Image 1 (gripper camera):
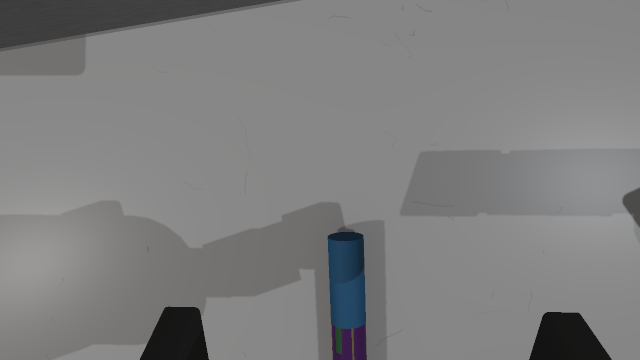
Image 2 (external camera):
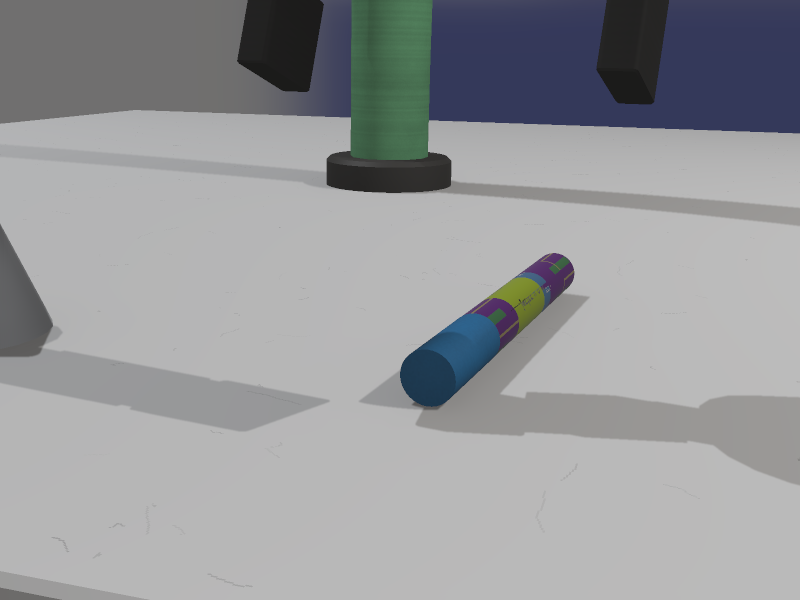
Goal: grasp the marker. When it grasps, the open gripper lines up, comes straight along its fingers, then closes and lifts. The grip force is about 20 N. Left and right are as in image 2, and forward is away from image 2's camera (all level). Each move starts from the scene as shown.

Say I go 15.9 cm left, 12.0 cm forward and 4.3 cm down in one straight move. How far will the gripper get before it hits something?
All the way

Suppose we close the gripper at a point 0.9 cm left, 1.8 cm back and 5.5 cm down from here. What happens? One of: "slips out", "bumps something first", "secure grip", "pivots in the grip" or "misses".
misses

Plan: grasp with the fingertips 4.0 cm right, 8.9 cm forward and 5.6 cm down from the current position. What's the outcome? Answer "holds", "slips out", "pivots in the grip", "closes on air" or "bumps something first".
closes on air

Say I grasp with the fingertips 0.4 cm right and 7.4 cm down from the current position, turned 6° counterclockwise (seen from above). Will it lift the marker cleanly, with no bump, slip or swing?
Yes.

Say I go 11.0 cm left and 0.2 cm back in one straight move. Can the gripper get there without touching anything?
Yes

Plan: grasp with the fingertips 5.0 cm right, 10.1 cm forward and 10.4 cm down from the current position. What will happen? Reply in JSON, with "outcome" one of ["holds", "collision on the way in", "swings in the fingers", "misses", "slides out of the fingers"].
{"outcome": "collision on the way in"}
